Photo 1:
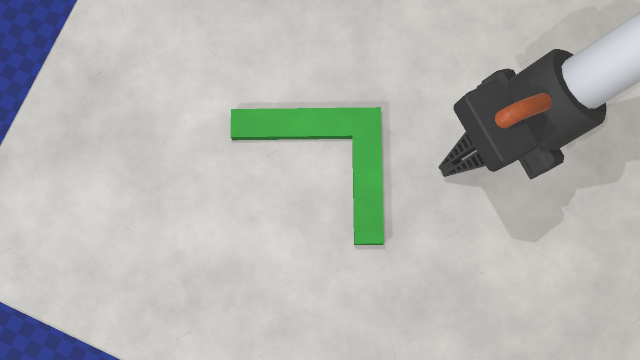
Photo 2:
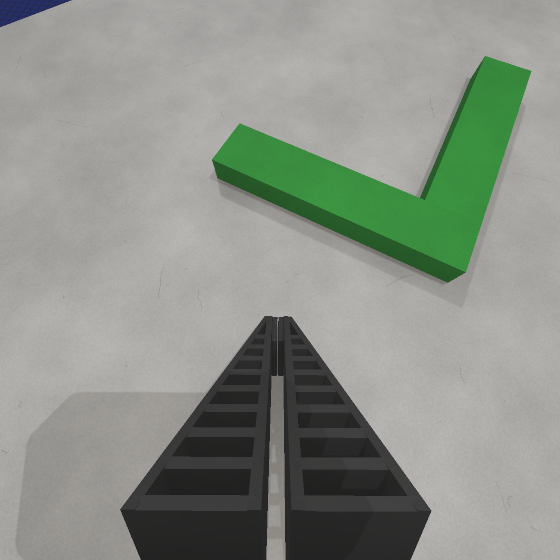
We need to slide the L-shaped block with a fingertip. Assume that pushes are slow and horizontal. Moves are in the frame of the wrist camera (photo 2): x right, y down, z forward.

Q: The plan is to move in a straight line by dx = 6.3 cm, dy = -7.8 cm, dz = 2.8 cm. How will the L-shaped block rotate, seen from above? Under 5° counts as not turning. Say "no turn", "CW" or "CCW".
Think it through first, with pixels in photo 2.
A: The push goes from (277, 333) to (403, 167).
In photo 2, it goes mostly up.
The center of mass is at (405, 169).
The push's line passes through the center of mass.
Pushing up, through the center of mass, slides it with almost no turn.
Answer: no turn

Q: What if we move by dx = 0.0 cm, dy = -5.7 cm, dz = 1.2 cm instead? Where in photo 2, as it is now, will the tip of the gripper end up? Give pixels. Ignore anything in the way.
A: (278, 200)
